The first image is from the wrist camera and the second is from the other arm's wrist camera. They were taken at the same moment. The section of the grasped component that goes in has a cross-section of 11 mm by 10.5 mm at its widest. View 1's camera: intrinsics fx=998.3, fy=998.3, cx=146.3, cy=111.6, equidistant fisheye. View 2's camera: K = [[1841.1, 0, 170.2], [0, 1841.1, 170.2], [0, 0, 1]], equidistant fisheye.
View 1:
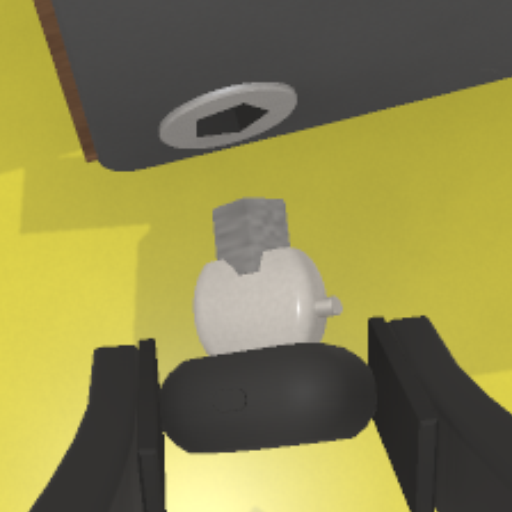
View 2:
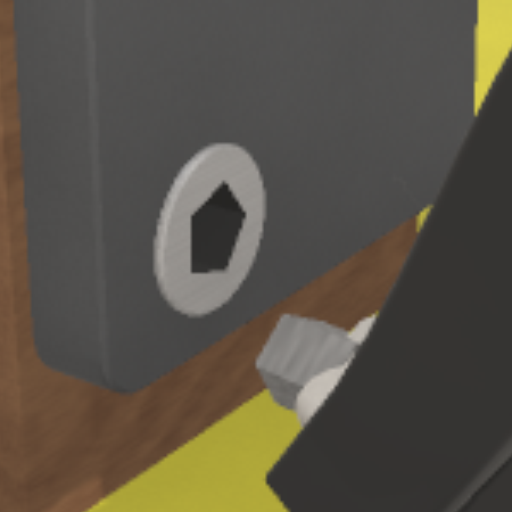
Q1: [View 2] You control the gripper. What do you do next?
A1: Swing the grasped component's rear end 5° up in the image and 8° away from the camera, pivoting on its leading end. Roll it 27° clockwise, as seen from its rear end. Shift the grasped component 11.3 mm up in the image and 7.8 mm towards the camera. Then slide it straight in.
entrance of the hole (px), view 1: (229,121)
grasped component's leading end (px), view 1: (249,206)
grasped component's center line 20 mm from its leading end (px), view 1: (263,337)
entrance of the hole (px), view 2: (216,231)
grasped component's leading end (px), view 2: (287,354)
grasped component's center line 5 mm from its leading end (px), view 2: (319,368)
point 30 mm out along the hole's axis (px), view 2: (443,294)
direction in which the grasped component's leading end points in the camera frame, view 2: [-0.68, -0.26, 0.68]
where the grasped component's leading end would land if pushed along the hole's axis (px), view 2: (223,334)
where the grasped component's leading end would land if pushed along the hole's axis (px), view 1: (233,151)
